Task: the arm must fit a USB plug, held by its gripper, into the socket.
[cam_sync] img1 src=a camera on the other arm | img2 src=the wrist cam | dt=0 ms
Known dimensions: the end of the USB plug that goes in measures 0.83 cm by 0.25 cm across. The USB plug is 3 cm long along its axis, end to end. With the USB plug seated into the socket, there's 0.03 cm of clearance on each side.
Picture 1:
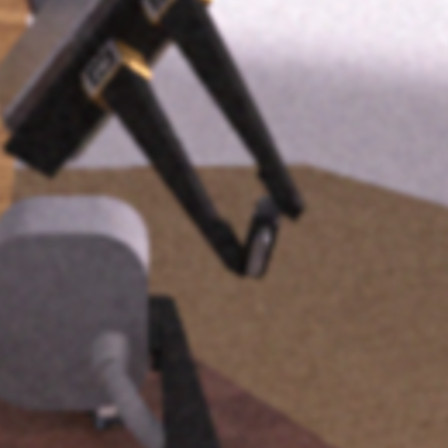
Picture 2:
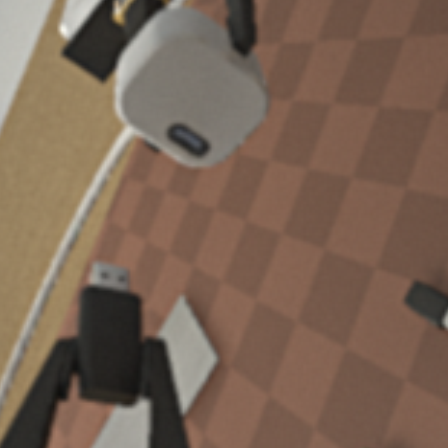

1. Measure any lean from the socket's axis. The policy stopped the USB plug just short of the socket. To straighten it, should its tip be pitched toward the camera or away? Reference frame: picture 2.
Its tip should be pitched away from the camera.

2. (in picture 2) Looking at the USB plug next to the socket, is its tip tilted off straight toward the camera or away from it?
Its tip is tilted off toward the camera.

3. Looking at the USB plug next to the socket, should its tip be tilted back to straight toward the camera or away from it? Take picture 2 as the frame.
Its tip should be tilted back away from the camera.

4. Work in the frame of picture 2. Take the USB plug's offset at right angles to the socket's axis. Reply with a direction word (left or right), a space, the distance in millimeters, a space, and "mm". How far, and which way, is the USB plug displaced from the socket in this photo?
left 17 mm

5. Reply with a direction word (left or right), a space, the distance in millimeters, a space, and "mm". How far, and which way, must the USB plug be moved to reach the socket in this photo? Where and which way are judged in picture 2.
right 17 mm

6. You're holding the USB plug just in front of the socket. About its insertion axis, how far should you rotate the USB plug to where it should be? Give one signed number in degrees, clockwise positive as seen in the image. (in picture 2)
+15°

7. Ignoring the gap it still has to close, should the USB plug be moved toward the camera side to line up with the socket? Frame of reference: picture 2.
Yes

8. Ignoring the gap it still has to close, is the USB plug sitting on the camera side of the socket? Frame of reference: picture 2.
No

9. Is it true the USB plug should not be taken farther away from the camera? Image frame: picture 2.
Yes

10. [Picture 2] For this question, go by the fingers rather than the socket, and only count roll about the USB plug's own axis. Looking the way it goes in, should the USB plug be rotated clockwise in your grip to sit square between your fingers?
No

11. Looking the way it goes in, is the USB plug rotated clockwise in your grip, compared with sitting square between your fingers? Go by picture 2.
Yes

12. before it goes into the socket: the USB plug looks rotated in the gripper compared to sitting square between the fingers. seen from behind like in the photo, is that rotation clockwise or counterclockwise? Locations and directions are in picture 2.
clockwise
